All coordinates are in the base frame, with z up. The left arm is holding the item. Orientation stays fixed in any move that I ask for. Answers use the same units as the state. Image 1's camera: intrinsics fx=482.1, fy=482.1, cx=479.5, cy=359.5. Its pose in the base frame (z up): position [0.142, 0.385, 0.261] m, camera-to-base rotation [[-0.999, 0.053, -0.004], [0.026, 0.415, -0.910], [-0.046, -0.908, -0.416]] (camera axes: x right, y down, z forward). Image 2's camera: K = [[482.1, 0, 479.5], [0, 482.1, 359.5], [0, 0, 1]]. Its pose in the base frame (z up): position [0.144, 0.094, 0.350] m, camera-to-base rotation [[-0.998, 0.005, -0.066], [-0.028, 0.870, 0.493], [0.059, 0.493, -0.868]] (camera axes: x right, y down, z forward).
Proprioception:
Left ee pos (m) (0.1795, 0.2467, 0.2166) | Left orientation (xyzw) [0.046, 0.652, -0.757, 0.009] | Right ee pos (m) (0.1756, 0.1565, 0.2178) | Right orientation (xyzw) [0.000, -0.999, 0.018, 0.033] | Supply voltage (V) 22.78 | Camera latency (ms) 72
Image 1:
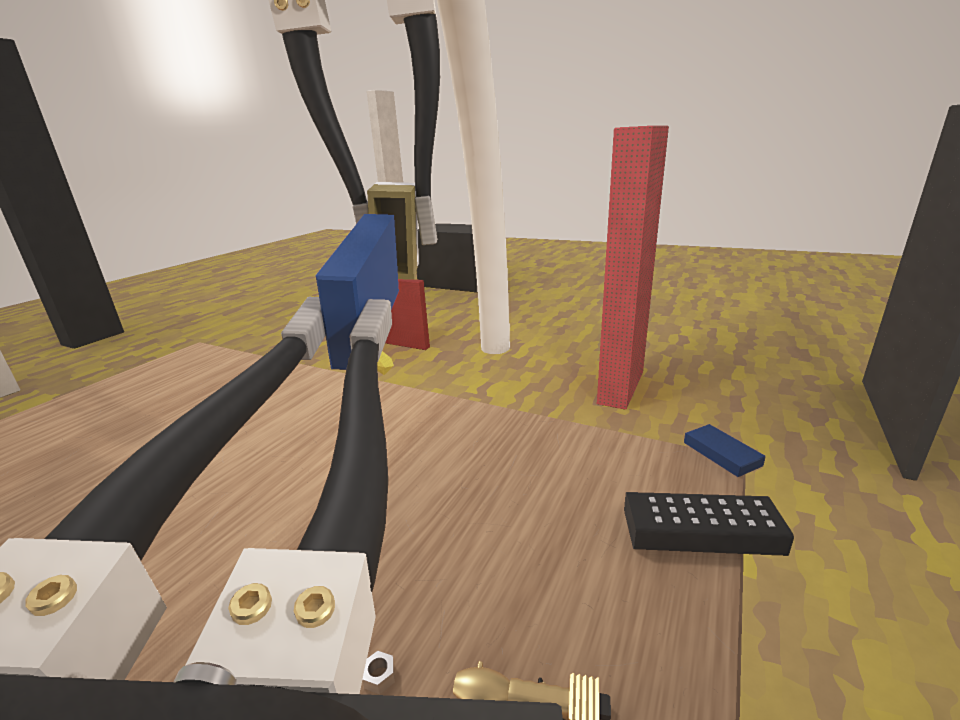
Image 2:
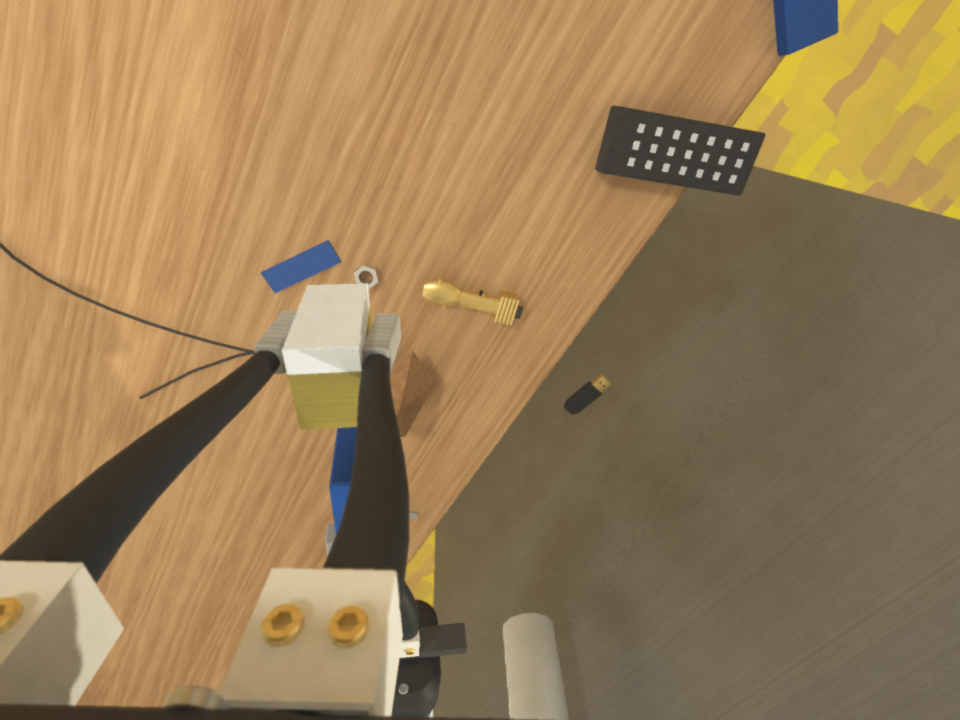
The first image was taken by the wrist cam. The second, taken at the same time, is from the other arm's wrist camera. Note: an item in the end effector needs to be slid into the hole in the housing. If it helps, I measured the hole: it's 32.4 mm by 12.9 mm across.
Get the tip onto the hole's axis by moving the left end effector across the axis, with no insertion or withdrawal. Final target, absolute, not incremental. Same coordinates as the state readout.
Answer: (0.1795, 0.2467, 0.2168)
